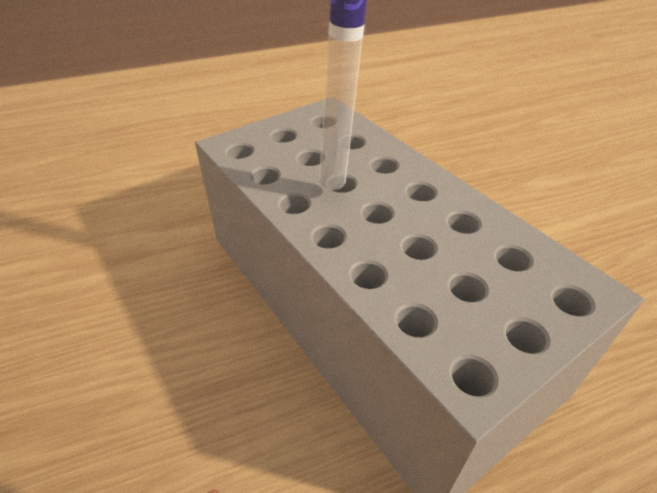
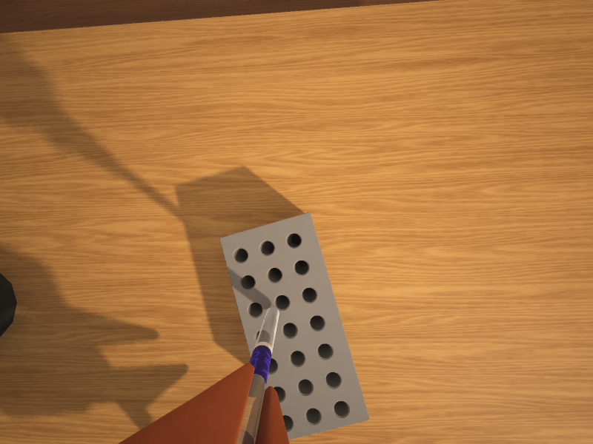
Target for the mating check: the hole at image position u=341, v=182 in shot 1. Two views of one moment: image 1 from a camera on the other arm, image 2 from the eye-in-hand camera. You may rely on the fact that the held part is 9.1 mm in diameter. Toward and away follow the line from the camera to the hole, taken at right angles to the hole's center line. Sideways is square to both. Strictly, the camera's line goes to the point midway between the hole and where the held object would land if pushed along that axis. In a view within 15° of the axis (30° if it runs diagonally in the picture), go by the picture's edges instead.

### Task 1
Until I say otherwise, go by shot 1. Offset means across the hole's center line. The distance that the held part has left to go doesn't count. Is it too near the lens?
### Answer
Yes
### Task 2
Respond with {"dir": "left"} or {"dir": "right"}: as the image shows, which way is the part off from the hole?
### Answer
{"dir": "left"}
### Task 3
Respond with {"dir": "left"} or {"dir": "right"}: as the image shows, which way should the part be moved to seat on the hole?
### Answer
{"dir": "right"}
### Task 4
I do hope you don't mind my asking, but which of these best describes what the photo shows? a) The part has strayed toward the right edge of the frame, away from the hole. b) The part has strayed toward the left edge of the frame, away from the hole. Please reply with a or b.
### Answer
b
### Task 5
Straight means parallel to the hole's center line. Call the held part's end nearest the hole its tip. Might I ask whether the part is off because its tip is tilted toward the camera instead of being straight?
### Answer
No
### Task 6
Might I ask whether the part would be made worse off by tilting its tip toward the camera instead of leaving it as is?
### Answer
No
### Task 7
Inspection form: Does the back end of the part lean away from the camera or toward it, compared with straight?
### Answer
The back end leans 2° toward the camera.
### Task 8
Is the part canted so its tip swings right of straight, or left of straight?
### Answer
Left
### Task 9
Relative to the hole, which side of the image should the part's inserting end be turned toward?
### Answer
Right
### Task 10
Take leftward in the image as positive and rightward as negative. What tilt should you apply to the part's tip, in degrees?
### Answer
-4°
